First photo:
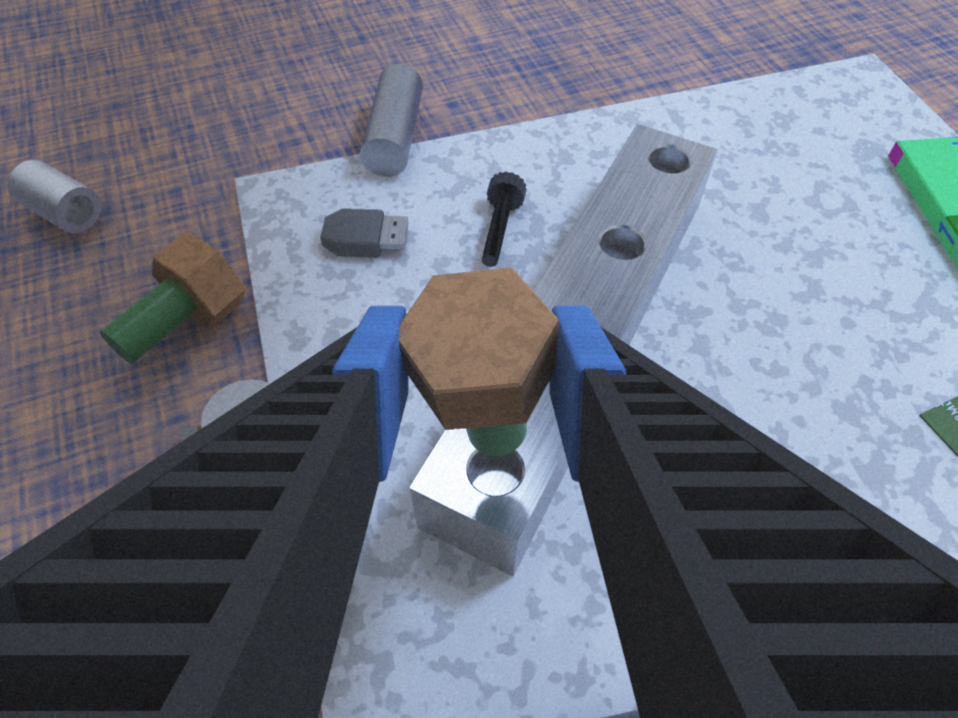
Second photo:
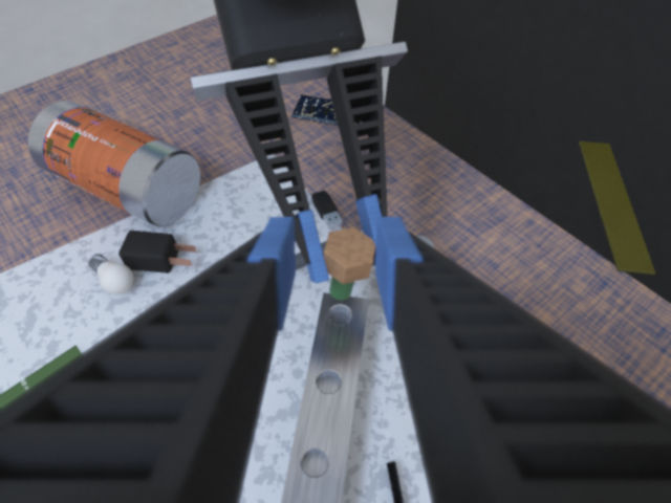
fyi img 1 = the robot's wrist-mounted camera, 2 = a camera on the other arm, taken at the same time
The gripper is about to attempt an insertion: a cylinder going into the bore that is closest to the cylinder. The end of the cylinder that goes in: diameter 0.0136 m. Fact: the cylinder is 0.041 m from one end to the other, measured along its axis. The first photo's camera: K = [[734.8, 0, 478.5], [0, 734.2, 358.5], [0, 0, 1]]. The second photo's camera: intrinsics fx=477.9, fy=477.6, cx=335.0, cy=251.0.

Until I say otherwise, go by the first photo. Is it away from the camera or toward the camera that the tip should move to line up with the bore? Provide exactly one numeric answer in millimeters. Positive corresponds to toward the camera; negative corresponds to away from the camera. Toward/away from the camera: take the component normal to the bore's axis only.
-2
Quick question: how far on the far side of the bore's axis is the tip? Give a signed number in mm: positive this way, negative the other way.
-2
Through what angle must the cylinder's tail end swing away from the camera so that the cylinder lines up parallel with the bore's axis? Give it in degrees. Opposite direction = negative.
2
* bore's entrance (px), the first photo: (495, 468)
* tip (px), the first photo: (497, 428)
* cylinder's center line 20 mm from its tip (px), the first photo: (487, 384)
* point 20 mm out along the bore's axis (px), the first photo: (496, 431)
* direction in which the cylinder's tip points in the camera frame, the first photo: [0.12, 0.53, 0.84]
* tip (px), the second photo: (340, 290)
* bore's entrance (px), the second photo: (340, 314)
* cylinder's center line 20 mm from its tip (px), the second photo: (345, 270)
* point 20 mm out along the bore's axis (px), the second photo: (341, 298)
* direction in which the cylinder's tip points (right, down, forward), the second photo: [-0.13, 0.65, 0.75]
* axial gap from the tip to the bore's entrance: 25 mm
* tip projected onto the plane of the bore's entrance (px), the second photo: (339, 311)
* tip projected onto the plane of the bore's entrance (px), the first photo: (495, 477)
